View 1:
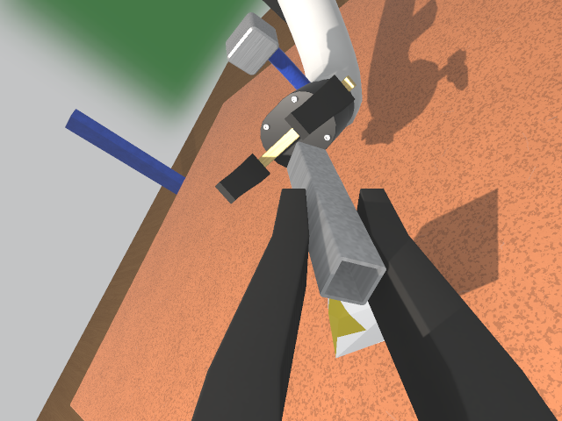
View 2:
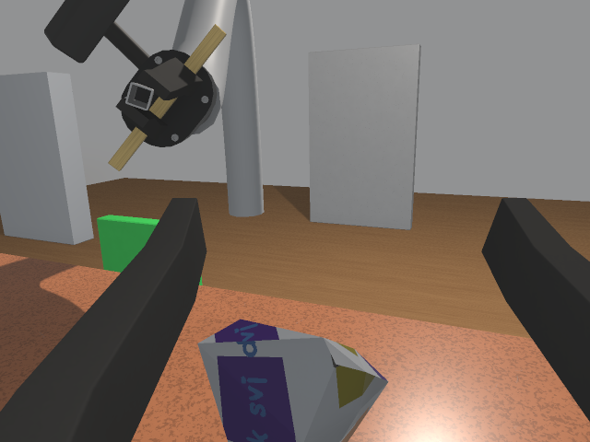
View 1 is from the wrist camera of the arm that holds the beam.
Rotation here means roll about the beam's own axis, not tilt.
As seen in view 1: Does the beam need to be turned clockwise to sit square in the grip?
No
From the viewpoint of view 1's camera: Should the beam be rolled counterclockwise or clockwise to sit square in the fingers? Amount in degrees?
Counterclockwise, 20°
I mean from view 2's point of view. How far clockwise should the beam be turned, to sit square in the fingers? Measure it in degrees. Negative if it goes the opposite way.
20
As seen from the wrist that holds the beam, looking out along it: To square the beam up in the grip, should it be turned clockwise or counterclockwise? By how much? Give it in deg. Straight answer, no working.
Counterclockwise, 20°
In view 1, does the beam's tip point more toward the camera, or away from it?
Away
